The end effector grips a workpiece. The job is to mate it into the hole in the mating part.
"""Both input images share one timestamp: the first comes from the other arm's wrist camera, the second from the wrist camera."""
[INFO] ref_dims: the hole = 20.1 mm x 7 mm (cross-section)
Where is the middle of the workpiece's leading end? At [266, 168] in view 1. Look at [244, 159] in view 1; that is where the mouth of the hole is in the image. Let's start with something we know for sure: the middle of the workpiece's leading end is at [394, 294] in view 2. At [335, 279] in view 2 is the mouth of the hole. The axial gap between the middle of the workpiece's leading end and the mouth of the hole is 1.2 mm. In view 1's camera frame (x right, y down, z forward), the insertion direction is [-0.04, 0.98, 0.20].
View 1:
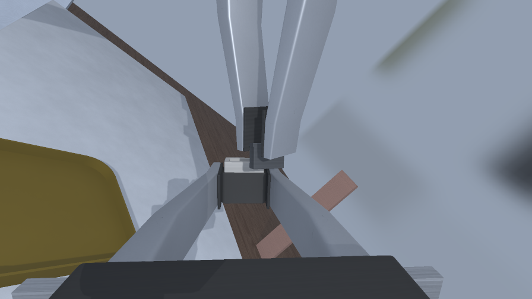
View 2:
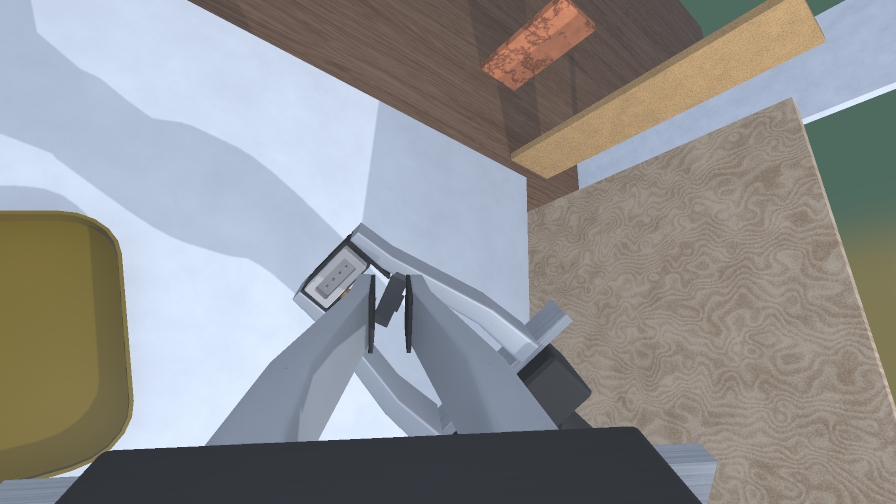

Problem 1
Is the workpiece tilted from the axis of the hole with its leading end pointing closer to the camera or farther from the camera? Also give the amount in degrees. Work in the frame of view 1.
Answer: 10° closer
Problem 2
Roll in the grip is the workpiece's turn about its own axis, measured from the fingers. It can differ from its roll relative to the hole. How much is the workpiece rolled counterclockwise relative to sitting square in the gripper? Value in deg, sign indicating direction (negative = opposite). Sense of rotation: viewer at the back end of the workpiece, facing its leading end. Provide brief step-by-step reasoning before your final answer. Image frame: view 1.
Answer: Across its leading end, its midline runs from [251, 168] to [281, 167]
Square in the fingers, that would run from [255, 169] to [277, 167]
So it's rolled about 23° clockwise
=> -23
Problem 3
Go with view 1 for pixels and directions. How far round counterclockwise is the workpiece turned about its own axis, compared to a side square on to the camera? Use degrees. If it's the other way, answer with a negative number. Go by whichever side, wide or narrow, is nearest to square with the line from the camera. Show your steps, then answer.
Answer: Across its leading end, its midline runs from [251, 168] to [281, 167]
Square to the camera, that would run from [250, 167] to [283, 168]
So it's rolled about 26° counterclockwise
=> 26
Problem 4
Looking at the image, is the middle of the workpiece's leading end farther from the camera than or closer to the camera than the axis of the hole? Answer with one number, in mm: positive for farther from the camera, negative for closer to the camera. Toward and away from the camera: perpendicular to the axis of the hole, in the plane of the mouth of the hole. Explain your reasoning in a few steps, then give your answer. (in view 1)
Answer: View 1: leading end at [266, 168], hole at [244, 159]
View 2: leading end at [394, 294], hole at [335, 279]
Let g be the gap along the axis, d the offset away from view 1's camera, and s the offset to the right in view 1
s ≈ 14.3 mm
In view 1 it looks -4.7 mm out along the axis: 0.97 g + 0.25 d - 0.01 s = -4.7
In view 2 it looks 26.0 mm across the axis (right is positive): -0.95 d + 0.31 s = 26.0
Solving: g = 1.2 mm, d = -22.7 mm
=> -22.7
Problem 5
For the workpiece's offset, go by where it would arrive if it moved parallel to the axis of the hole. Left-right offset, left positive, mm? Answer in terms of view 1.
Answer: -14.3 mm
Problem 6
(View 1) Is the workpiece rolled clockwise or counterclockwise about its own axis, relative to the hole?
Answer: Counterclockwise
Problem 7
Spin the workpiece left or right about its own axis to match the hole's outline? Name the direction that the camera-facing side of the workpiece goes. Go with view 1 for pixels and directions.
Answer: Left
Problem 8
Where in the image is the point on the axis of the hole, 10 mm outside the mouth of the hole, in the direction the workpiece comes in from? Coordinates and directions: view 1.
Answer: [244, 145]
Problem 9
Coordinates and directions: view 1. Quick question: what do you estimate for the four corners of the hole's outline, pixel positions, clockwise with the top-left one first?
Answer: [229, 158], [258, 158], [259, 161], [229, 161]
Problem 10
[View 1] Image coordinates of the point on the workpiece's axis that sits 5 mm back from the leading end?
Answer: [266, 159]
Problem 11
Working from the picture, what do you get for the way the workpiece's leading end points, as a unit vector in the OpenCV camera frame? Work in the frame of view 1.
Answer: [-0.02, 1.00, 0.03]
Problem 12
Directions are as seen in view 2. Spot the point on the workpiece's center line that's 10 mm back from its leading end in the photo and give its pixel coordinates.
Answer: [390, 299]
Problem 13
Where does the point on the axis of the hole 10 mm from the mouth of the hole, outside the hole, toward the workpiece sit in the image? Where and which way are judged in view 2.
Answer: [331, 286]
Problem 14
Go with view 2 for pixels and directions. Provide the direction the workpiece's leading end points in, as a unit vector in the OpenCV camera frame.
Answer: [0.01, -0.10, 0.99]
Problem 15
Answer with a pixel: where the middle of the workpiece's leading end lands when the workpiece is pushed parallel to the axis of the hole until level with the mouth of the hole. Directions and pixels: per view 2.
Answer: [394, 293]
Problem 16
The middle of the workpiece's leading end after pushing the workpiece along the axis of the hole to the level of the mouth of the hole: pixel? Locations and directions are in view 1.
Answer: [266, 170]
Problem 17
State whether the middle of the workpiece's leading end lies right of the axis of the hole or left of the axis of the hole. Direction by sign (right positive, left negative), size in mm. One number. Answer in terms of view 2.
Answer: 26.8
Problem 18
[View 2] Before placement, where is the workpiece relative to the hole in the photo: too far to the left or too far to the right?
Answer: It's too far to the right.
